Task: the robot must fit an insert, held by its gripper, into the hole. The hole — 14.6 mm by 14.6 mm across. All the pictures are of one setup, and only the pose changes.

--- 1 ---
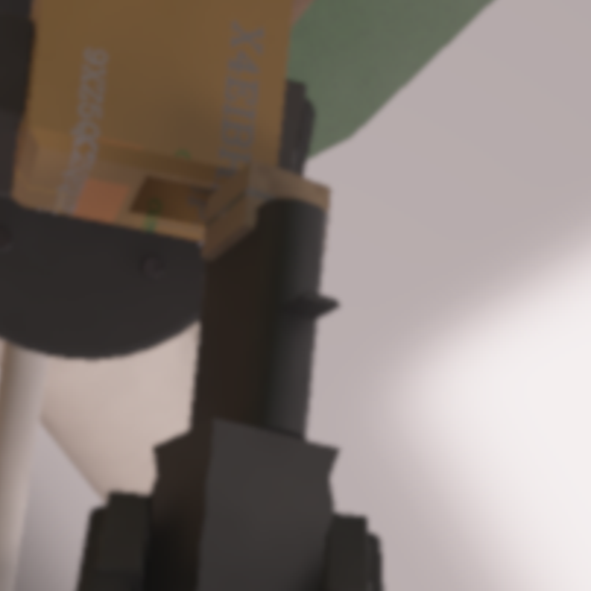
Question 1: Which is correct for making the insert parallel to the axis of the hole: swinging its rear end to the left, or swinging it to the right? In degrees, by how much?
0°
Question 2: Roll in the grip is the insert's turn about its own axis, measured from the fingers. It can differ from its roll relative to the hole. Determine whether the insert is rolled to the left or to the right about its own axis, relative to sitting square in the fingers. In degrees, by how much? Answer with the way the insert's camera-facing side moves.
25° right
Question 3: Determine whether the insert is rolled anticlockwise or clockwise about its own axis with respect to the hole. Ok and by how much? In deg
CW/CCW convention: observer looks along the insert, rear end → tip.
11° clockwise
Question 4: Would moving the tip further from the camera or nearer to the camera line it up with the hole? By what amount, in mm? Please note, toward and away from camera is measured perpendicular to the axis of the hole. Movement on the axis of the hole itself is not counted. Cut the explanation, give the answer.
9 mm further
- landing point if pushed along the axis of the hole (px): (269, 186)

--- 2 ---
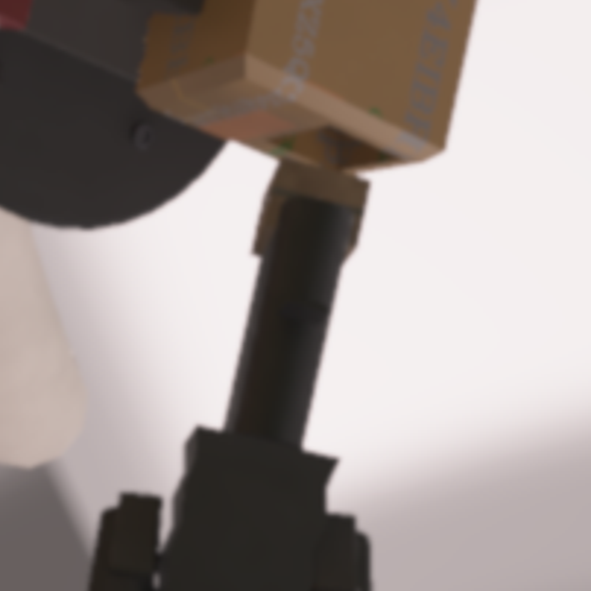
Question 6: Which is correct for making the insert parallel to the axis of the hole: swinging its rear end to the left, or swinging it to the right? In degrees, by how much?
1° right
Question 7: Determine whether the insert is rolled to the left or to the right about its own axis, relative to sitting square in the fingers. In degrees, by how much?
5° right
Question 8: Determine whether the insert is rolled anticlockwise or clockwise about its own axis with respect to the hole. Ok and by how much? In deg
31° anticlockwise
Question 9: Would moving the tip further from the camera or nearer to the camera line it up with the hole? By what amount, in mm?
3 mm further
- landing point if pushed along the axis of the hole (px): (324, 141)

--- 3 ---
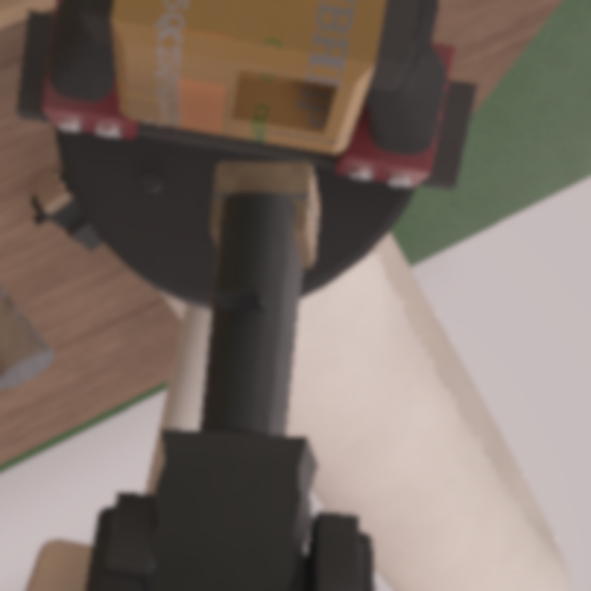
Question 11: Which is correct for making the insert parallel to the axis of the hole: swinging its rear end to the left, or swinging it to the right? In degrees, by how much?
4° left
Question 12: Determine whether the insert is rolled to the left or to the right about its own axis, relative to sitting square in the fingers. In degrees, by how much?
12° left
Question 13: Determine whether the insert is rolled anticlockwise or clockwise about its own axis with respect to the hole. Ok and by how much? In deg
12° anticlockwise
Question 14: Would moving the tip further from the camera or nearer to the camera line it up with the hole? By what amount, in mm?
3 mm further
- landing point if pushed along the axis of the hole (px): (285, 91)

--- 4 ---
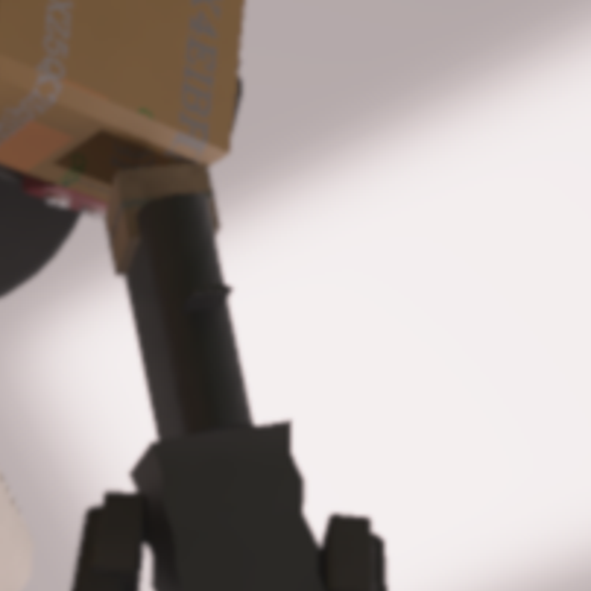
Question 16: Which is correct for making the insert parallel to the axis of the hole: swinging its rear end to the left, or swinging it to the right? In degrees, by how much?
17° left
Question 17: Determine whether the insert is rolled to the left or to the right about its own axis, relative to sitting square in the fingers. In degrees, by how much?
11° right
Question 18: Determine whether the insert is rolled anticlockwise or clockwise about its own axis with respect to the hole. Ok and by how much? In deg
23° anticlockwise
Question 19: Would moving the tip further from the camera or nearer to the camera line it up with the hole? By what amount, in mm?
1 mm nearer
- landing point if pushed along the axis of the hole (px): (154, 171)

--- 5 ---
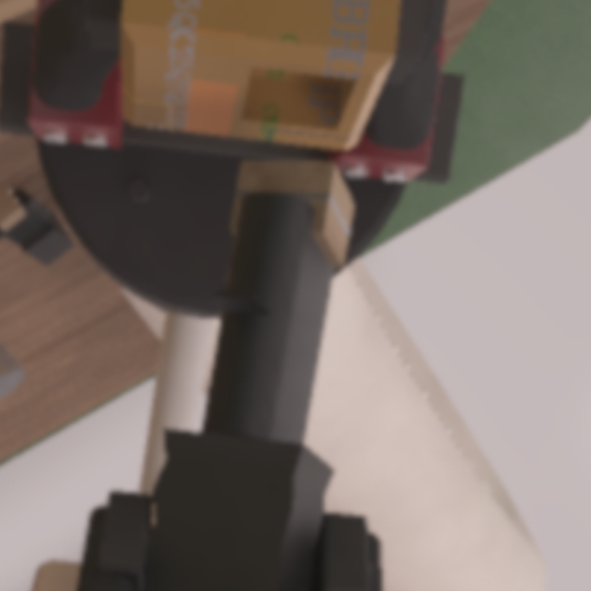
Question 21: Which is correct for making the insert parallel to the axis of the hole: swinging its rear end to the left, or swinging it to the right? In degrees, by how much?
4° right
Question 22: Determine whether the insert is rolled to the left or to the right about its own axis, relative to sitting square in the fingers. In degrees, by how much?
20° left
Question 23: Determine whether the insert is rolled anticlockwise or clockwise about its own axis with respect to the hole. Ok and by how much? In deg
22° anticlockwise
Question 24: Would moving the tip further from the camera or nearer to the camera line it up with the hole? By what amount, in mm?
1 mm further
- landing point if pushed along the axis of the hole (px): (307, 97)

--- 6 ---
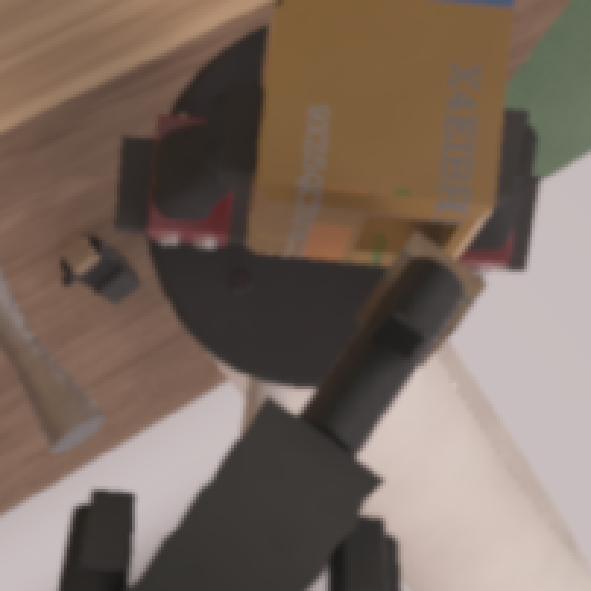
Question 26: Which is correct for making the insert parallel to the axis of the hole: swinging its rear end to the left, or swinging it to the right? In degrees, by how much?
25° right
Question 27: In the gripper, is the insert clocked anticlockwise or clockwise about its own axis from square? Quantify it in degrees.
10° clockwise
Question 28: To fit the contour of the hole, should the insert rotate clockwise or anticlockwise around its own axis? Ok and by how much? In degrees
6° anticlockwise
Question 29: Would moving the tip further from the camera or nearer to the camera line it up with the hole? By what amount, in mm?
8 mm further
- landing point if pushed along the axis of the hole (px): (440, 219)

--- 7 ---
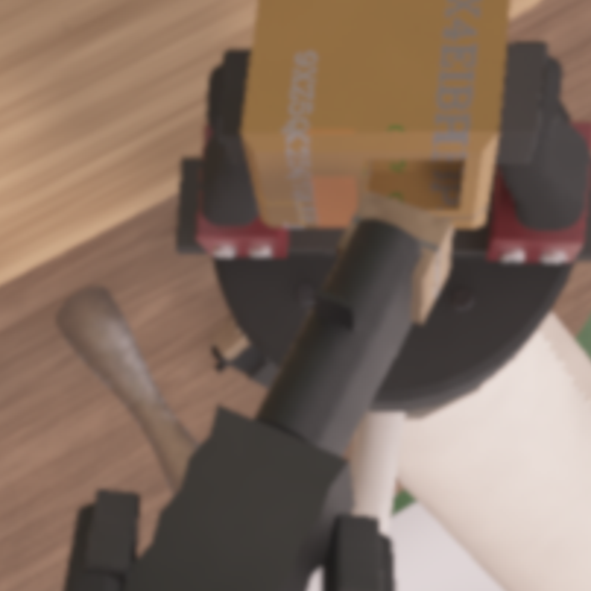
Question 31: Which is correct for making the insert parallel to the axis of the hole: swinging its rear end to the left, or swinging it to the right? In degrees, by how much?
21° right
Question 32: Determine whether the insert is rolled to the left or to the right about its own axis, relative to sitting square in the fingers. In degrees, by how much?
14° left
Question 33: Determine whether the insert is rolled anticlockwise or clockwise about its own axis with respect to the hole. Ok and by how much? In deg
1° anticlockwise
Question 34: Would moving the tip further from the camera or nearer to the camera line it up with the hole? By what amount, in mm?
5 mm further
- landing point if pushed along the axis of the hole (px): (415, 168)

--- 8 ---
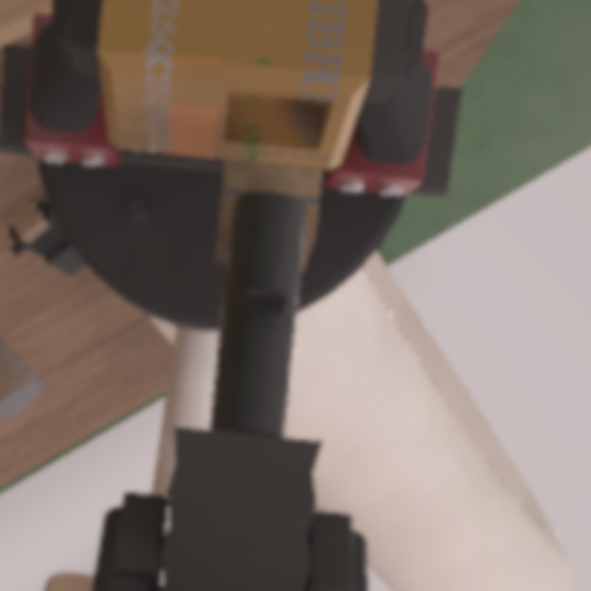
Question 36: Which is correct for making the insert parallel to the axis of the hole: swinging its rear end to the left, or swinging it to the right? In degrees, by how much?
0°
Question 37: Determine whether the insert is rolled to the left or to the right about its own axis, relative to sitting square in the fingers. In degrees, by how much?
0°
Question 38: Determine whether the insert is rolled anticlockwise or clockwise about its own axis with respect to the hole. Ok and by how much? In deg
0°
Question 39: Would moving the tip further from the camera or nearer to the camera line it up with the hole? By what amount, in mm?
0 mm
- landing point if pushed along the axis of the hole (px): (275, 122)
